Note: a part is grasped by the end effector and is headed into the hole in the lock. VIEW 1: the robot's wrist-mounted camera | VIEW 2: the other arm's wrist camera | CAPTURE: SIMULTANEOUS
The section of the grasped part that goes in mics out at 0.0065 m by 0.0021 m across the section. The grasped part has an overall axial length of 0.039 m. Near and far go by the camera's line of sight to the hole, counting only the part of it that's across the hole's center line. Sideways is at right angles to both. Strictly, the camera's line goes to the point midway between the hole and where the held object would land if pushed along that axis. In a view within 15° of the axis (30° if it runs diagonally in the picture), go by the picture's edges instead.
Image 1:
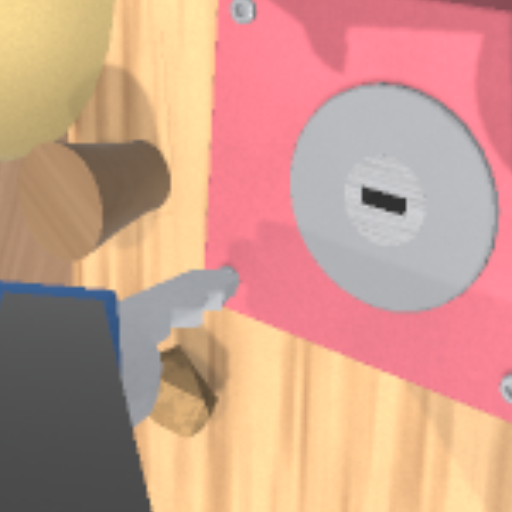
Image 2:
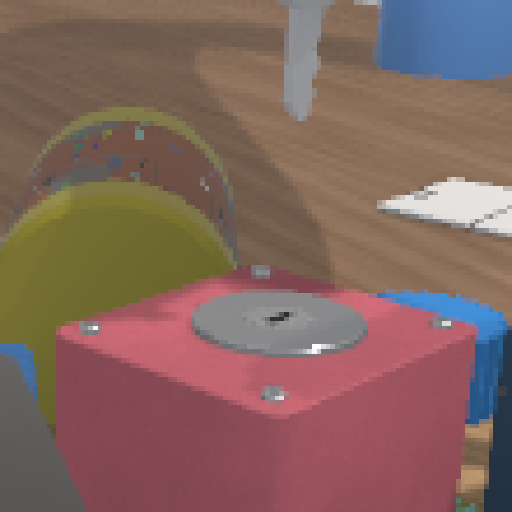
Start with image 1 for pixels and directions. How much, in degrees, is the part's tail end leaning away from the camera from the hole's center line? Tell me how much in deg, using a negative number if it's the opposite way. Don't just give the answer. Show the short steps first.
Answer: If it were straight, the part would be seen about 44° from end-on
It's seen about 40° from end-on
Its tail end leans 44 - 40 = 4° toward the camera, so its tip points away from the camera
Final answer: -4
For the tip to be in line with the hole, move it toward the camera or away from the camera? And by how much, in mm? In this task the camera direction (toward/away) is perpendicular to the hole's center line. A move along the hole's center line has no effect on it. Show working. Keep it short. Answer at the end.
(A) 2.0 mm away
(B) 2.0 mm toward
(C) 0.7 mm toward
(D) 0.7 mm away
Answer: Image 1: tip at (230, 281), hole at (383, 201)
Image 2: tip at (299, 119), hole at (278, 318)
Let g be the gap along the axis, d the offset away from image 1's camera, and s the offset downward in image 1
s ≈ 1.3 mm
In image 1 it looks 18.7 mm out along the axis: 0.57 g + 0.82 d - 0.01 s = 18.7
In image 2 it looks 34.3 mm out along the axis: 0.94 g - 0.34 d - 0.01 s = 34.3
Solving: g = 35.8 mm, d = -2.0 mm
Final answer: A
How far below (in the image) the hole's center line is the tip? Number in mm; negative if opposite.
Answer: 1.3
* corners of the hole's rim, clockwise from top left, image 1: (362, 186), (406, 198), (404, 216), (361, 203)
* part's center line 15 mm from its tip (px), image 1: (142, 322)
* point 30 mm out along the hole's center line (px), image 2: (288, 154)
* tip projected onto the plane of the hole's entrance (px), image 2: (287, 314)
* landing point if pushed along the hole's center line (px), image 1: (399, 205)
